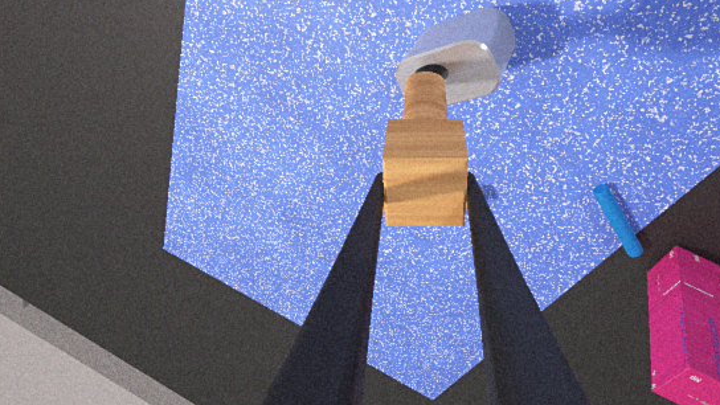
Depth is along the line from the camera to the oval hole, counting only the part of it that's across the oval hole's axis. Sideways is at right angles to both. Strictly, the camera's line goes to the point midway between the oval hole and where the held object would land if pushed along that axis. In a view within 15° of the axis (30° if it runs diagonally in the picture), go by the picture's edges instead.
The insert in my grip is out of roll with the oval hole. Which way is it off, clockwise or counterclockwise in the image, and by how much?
Clockwise, by 24°.
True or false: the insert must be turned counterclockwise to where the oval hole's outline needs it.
True
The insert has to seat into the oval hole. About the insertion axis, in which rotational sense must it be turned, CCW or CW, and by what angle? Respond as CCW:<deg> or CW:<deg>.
CCW:24
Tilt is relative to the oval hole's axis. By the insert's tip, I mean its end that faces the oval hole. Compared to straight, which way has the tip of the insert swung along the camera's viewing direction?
Away from the camera
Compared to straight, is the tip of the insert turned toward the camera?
No
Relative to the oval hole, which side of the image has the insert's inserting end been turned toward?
Left
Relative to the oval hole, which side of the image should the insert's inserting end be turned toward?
Right
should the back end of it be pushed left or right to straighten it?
left
